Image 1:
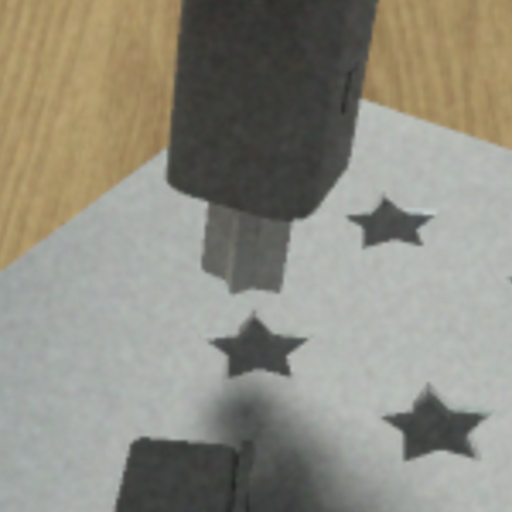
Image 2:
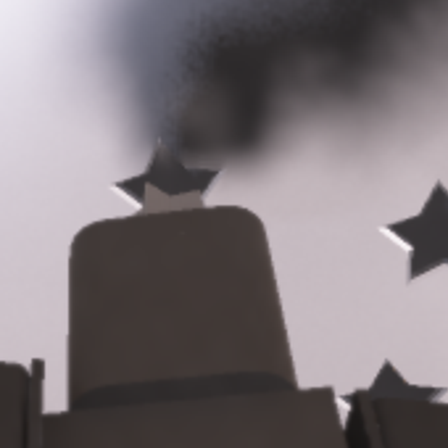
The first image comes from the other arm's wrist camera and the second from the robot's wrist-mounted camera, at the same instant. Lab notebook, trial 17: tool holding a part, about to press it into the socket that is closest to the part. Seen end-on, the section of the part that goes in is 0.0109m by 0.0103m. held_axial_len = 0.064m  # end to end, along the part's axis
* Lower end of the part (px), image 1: [245, 276]
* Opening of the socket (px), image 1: [257, 347]
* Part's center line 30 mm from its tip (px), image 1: [276, 48]
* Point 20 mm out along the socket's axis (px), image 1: [259, 219]
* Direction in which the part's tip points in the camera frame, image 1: [-0.12, 0.77, 0.62]
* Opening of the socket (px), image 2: [169, 195]
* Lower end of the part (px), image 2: [164, 217]
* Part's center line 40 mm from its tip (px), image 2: [183, 416]
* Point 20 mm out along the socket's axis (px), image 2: [154, 268]
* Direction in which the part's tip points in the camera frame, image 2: [0.07, -0.59, 0.80]
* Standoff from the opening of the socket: 10.6 mm
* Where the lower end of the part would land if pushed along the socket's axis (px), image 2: [171, 181]
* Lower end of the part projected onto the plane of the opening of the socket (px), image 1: [244, 341]
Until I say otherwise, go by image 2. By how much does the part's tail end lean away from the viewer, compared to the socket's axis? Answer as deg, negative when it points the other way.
2
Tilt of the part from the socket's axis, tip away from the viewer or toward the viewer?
Toward
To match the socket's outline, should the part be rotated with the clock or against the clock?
with
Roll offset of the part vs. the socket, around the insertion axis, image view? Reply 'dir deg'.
ccw 14
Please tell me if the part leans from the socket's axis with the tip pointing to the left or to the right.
Left
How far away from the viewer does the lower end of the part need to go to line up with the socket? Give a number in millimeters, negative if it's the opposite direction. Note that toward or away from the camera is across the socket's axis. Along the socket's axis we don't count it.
2.1
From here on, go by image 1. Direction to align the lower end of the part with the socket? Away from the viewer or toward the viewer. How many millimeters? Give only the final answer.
Toward, 1.2 mm
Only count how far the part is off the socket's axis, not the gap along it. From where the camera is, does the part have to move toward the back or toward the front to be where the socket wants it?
front
